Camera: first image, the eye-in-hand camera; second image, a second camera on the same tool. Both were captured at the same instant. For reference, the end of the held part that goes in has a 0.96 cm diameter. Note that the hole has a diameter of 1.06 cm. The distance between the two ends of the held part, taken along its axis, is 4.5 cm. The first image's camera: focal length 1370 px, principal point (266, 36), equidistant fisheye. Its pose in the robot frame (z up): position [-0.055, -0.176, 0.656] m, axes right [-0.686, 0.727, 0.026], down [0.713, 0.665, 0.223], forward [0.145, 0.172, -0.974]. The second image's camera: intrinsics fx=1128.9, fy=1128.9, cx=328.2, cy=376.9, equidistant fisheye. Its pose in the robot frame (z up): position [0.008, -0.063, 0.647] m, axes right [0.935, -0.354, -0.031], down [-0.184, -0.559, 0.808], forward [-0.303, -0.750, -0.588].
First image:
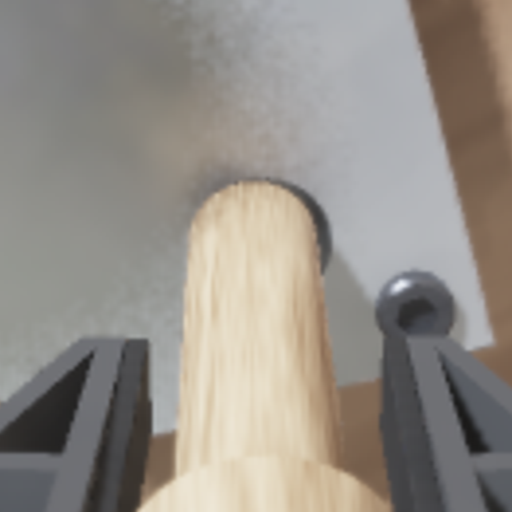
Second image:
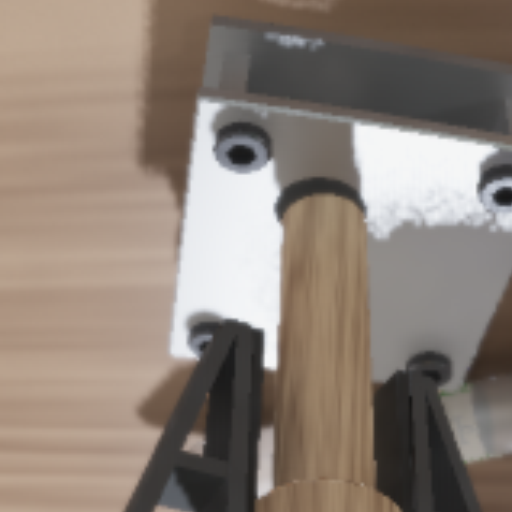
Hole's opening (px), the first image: (263, 243)
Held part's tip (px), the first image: (252, 240)
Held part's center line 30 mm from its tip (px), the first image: (260, 467)
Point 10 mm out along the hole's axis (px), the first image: (267, 295)
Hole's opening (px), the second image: (320, 211)
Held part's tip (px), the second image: (324, 226)
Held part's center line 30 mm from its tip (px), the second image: (323, 440)
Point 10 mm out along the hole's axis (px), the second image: (317, 277)
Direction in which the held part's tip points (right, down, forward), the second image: [0.00, -0.77, 0.63]
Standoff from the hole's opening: 1.4 mm
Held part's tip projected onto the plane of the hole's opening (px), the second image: (324, 217)
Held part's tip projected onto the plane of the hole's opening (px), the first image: (252, 234)
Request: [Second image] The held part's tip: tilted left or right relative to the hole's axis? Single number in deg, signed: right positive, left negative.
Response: -2
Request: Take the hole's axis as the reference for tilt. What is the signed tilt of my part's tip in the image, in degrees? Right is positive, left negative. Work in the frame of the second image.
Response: -2°
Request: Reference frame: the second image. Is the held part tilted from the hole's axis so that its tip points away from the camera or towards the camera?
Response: Away
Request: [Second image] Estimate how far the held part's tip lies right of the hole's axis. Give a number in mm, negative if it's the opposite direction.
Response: 0.5
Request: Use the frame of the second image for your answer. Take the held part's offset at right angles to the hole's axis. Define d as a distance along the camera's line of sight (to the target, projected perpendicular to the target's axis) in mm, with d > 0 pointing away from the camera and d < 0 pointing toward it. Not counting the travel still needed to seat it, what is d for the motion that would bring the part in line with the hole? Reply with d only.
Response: -1.0
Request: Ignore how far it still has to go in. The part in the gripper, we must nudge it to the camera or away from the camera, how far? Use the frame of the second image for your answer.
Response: To the camera, 1.0 mm.
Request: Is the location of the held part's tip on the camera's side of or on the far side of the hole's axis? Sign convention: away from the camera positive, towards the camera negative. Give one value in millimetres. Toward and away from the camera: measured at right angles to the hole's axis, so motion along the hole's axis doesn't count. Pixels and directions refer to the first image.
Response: -0.8
